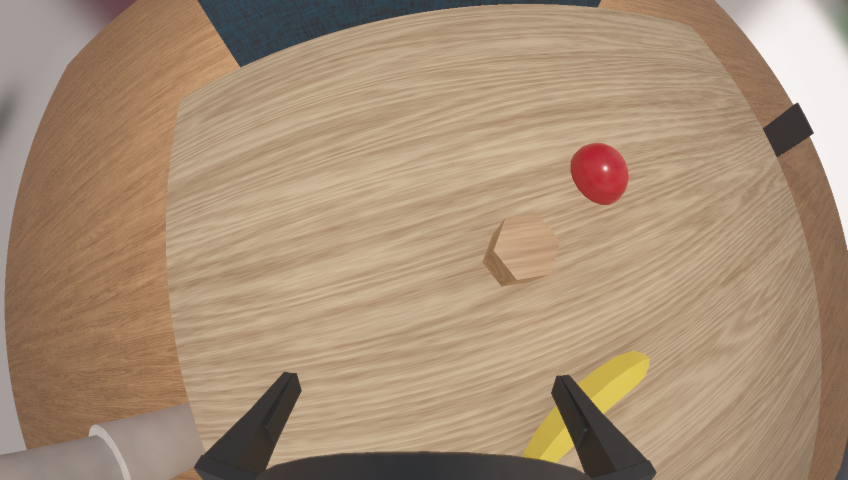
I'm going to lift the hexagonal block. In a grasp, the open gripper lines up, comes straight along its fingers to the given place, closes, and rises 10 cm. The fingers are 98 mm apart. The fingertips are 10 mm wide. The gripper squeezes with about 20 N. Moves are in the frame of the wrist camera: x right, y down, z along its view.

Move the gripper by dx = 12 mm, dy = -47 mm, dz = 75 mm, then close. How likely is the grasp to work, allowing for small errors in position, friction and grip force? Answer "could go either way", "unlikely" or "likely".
unlikely

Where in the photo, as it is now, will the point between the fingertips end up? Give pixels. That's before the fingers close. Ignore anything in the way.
(445, 254)

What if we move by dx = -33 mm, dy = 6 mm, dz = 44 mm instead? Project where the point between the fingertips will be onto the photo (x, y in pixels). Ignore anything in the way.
(361, 359)

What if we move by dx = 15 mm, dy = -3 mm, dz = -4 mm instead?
(469, 387)

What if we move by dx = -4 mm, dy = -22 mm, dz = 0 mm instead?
(414, 335)

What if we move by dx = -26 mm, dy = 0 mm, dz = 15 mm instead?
(362, 372)
